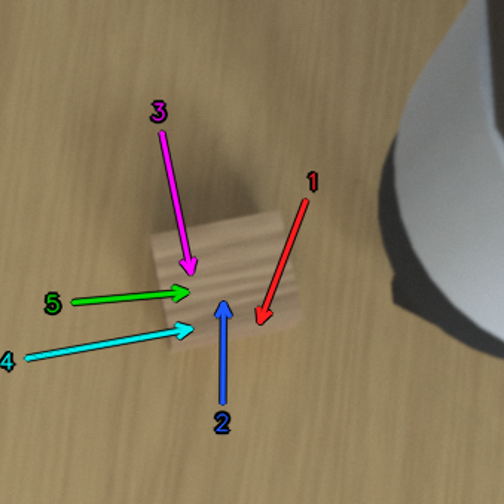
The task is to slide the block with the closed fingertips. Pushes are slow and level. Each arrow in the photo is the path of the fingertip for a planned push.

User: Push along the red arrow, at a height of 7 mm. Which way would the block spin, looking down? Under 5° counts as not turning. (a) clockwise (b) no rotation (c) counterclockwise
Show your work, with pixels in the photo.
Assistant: The push goes from [305, 200] to [260, 321].
In the photo, it goes mostly down.
The center of mass is at [223, 283].
The push's line passes right of the center of mass.
Pushing down, right of the center of mass, turns it clockwise.
Answer: a
